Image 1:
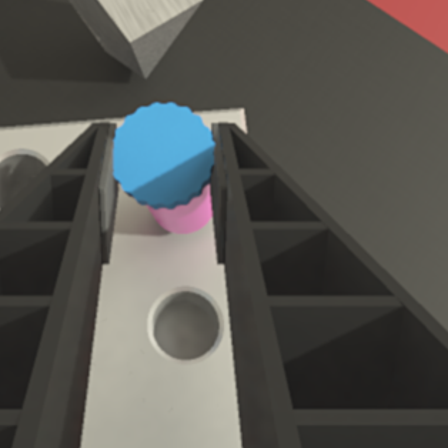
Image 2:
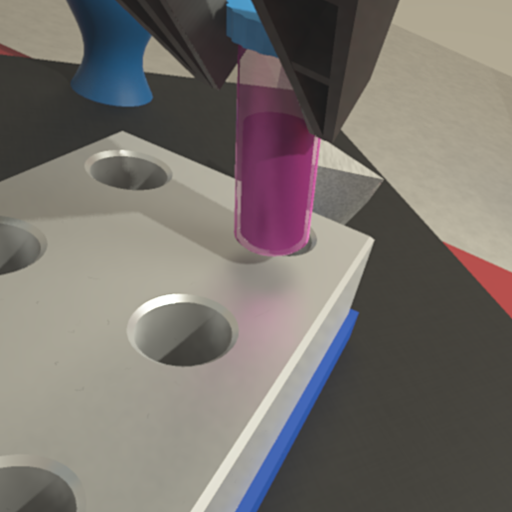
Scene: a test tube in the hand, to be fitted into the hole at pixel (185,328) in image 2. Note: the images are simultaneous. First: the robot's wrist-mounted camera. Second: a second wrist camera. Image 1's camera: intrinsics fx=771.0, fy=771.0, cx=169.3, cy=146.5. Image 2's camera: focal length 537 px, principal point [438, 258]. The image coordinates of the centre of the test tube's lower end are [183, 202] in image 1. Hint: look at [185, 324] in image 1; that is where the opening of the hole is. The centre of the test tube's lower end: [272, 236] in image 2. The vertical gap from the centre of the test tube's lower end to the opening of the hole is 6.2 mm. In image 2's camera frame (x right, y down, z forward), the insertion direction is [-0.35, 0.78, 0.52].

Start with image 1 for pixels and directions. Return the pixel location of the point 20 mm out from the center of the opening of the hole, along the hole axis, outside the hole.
[187, 315]
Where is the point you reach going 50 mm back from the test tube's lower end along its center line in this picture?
[163, 156]
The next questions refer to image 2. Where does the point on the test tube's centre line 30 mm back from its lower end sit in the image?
[280, 124]
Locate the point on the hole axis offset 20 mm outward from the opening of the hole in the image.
[196, 251]
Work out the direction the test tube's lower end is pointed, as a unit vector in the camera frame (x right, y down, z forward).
[-0.24, 0.79, 0.57]
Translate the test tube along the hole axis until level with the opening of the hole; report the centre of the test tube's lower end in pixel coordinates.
[267, 256]
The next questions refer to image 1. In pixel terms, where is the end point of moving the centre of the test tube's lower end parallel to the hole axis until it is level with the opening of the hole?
[182, 208]
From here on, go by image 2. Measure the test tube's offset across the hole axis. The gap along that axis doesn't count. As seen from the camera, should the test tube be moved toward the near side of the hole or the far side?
near
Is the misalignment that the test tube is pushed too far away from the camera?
Yes
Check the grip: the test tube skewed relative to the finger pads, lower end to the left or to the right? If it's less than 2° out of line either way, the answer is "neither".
Right
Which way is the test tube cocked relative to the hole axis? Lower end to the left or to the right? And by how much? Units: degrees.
Right, 7°
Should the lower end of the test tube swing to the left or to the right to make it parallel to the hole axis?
Left
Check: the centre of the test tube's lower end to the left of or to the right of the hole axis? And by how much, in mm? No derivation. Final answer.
Right, 14 mm
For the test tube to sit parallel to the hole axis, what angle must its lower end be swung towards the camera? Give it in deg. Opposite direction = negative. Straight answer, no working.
1
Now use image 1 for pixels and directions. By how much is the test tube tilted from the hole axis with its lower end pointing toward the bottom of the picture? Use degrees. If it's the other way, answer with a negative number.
-4
